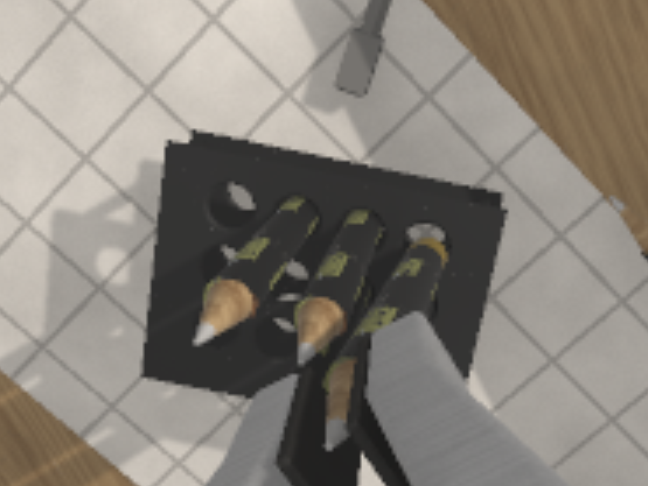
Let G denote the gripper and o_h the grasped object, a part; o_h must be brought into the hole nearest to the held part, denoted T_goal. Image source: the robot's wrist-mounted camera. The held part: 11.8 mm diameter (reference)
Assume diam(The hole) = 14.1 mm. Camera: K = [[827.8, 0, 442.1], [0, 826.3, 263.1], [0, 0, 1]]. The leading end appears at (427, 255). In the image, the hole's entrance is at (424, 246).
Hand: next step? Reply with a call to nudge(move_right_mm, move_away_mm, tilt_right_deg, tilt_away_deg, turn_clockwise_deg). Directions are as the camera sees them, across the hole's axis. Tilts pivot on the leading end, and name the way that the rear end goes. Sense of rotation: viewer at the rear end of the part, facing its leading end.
nudge(-1.3, -2.3, 4, 5, 0)
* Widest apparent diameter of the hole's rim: 46 px
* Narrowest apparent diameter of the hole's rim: 44 px
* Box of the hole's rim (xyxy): [401, 224, 447, 268]
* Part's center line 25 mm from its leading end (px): (418, 272)
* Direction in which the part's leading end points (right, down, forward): [0.08, -0.20, 0.98]
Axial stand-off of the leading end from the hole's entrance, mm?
Unclear at this size: probably 0 to 9 mm. A closer look would help.
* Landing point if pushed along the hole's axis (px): (427, 253)
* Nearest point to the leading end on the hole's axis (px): (424, 247)
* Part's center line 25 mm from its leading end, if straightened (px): (424, 280)
